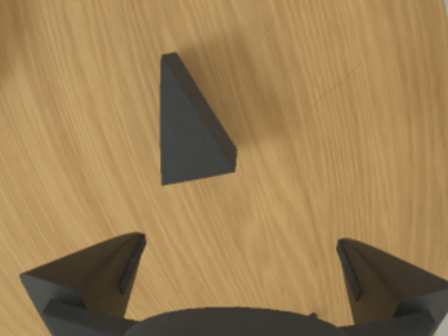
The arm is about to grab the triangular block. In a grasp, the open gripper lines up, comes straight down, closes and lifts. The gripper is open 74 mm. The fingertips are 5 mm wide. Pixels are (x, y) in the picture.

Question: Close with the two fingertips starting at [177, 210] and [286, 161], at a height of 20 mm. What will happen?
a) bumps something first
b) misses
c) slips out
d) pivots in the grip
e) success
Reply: b
